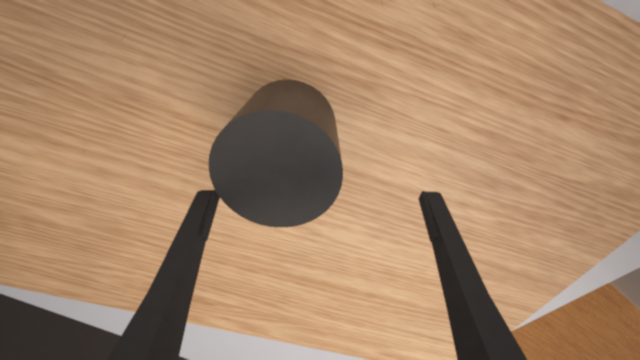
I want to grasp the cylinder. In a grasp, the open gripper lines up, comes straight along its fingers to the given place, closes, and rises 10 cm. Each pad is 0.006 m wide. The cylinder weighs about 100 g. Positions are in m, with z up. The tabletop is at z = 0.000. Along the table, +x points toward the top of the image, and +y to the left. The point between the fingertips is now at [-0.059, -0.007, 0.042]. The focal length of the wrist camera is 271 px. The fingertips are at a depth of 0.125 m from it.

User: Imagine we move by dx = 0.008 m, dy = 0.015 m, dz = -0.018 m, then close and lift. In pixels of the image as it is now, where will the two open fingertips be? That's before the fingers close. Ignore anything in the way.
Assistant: [197, 159] and [381, 160]

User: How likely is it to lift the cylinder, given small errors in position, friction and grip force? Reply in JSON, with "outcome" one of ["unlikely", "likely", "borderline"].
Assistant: {"outcome": "likely"}

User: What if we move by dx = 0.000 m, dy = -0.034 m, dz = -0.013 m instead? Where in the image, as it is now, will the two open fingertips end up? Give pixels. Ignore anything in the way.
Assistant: [295, 178] and [479, 179]

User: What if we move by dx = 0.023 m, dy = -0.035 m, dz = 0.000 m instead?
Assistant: [292, 147] and [514, 148]

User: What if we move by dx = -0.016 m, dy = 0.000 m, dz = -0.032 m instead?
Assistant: [241, 185] and [397, 186]
